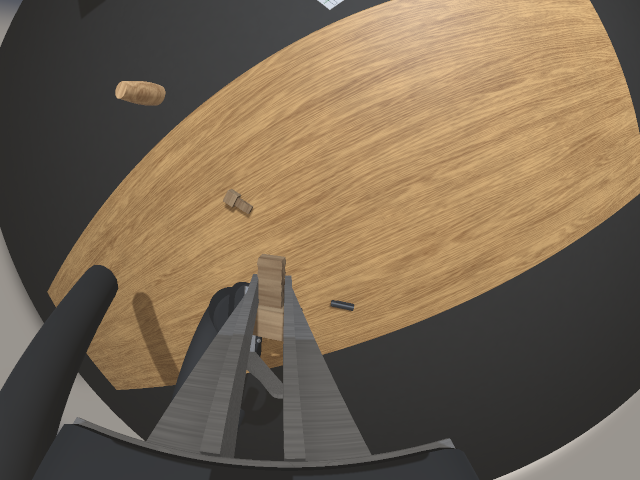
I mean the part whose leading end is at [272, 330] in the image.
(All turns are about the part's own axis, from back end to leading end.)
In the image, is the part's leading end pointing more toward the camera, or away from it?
away

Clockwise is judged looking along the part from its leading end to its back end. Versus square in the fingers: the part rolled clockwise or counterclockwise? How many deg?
15° counterclockwise

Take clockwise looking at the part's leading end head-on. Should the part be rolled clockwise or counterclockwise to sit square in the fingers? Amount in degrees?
15° clockwise

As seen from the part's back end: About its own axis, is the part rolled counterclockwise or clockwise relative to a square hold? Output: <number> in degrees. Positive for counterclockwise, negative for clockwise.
-15
